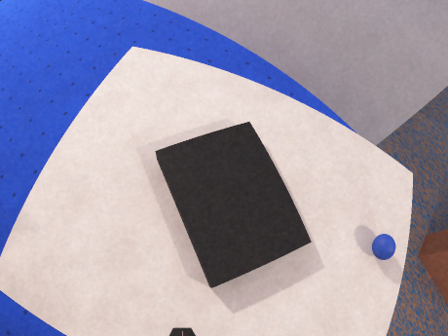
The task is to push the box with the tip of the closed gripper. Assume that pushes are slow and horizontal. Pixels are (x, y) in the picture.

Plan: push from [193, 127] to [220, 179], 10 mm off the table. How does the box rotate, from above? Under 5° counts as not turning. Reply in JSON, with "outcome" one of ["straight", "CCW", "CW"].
{"outcome": "straight"}
